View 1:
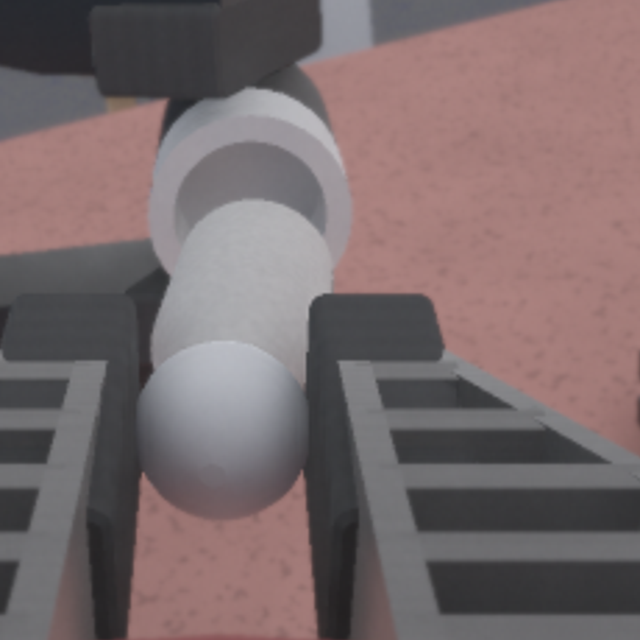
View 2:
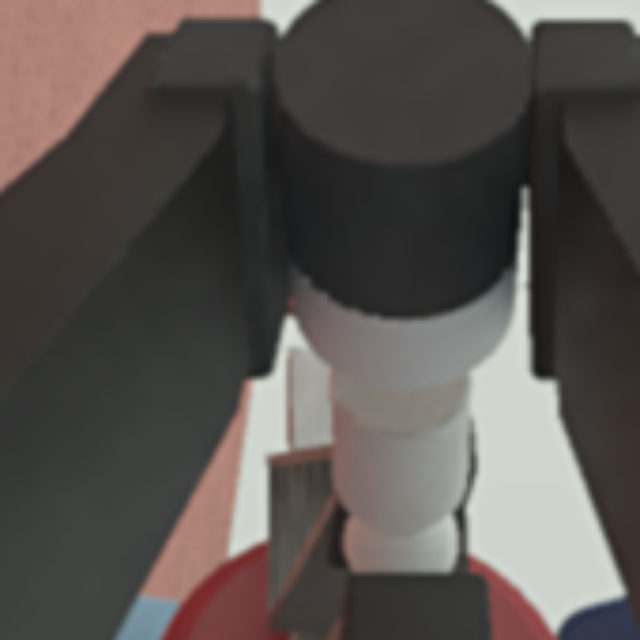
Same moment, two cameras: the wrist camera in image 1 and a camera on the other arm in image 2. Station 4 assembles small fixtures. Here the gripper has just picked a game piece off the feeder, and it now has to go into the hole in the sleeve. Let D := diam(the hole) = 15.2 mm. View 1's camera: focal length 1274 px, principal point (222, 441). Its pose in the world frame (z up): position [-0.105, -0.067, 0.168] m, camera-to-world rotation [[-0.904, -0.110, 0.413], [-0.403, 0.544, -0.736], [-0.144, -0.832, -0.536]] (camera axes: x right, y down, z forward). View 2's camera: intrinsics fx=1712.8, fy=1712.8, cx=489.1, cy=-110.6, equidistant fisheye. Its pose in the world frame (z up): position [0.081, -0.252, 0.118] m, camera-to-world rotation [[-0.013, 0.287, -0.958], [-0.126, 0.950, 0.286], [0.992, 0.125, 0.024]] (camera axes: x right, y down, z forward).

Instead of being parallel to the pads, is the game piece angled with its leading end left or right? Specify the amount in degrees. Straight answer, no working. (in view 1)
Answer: Right, 6°
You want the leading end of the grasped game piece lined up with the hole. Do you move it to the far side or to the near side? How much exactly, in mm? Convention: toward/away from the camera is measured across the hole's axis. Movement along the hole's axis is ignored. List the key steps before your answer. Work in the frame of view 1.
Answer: View 1: leading end at (255, 272), hole at (250, 217)
View 2: leading end at (400, 377), hole at (403, 295)
Let g be the gap along the axis, d the offset away from view 1's camera, and s the offset to the right in view 1
s ≈ 0.2 mm
In view 1 it looks 4.9 mm out along the axis: 0.32 g + 0.95 d = 4.9
In view 2 it looks 8.0 mm out along the axis: 0.58 g - 0.02 d - 0.82 s = 8.0
Solving: g = 14.1 mm, d = 0.4 mm
=> Near side, 0.4 mm
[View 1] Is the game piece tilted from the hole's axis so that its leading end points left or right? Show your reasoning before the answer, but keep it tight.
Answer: Leading end at (255, 272)
30 mm back along its center line: (221, 433)
If it were straight, that would be at (265, 432)
The difference has a component of 44.1 px left
At about 14.52 px/mm, that's 44.1 / 14.52 = 3.0 mm
Its tail end leans asin(3.0 / 30) = 6° that way, so its leading end points right
=> Right
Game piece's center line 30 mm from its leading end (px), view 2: (401, 543)
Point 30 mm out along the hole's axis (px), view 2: (403, 459)
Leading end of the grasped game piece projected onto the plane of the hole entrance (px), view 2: (400, 293)
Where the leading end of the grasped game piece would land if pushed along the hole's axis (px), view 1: (252, 220)
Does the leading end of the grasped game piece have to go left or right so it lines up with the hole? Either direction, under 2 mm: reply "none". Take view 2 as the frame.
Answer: none
